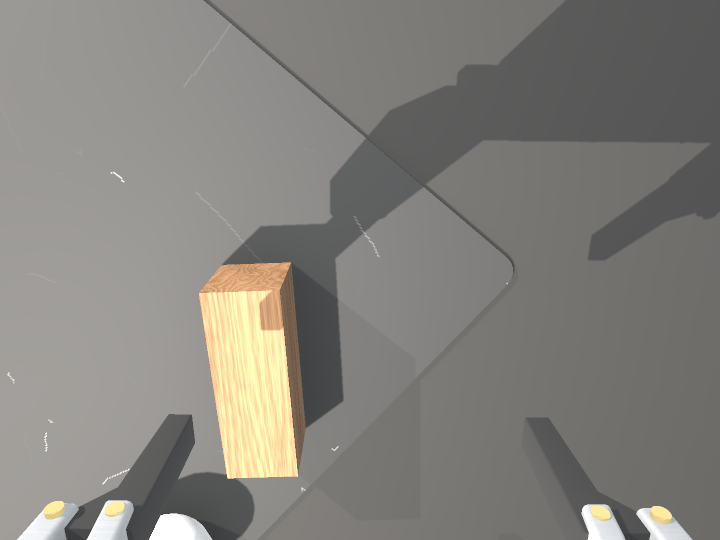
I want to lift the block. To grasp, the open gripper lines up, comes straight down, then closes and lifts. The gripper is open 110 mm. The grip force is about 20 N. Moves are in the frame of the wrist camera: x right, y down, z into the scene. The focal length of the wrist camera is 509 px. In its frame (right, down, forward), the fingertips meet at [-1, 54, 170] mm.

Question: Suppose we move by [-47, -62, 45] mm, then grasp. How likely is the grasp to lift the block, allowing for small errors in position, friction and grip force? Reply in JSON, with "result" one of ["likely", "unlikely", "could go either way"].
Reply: {"result": "unlikely"}

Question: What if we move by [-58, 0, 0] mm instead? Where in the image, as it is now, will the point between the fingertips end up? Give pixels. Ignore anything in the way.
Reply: [183, 430]

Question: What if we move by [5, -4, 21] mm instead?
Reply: [372, 403]

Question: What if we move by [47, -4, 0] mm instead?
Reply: [498, 419]

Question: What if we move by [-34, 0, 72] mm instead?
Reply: [288, 382]
